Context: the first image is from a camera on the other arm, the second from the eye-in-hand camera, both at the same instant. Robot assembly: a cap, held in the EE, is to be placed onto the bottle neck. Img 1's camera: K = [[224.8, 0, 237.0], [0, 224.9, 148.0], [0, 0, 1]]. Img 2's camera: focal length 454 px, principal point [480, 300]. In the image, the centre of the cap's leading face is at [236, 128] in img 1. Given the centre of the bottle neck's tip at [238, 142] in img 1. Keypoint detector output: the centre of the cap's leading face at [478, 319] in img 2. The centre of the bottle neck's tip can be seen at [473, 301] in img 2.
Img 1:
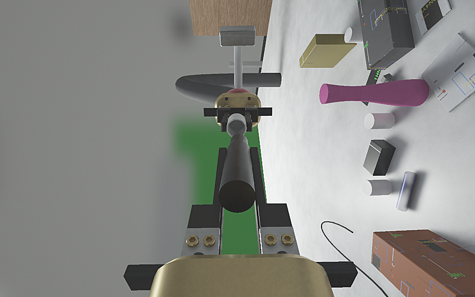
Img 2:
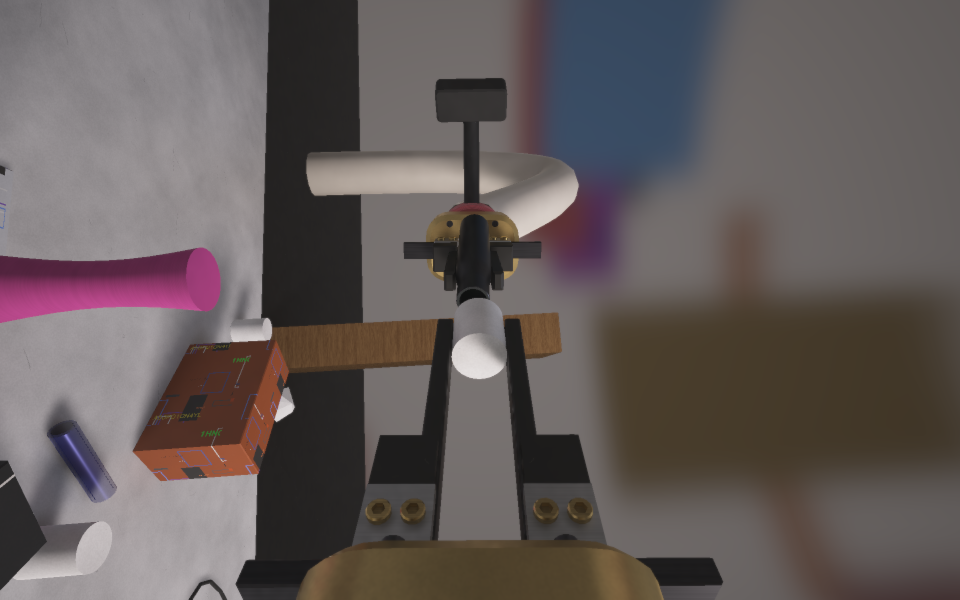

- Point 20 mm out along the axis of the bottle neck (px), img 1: [239, 136]
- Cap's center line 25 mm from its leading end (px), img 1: [236, 122]
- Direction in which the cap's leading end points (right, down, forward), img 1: [0.00, 0.35, -0.94]
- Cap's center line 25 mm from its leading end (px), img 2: [479, 352]
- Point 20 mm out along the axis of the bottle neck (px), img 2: [472, 323]
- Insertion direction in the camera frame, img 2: [0.00, -0.50, 0.87]
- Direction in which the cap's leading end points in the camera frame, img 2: [-0.02, -0.47, 0.88]
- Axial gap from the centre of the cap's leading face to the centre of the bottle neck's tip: 27.0 mm
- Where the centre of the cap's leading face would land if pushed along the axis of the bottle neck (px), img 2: [478, 289]
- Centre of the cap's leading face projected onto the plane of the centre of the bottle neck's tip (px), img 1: [236, 135]

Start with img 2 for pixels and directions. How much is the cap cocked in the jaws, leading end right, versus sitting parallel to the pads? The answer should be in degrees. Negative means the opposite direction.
-1

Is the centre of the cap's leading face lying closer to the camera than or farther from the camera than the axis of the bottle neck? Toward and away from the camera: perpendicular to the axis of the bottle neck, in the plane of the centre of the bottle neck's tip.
Closer

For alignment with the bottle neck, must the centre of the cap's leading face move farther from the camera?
Yes

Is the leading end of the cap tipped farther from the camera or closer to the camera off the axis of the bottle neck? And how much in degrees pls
Farther, 2°

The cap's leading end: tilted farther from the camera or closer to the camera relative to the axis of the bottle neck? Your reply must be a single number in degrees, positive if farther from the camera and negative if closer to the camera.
2
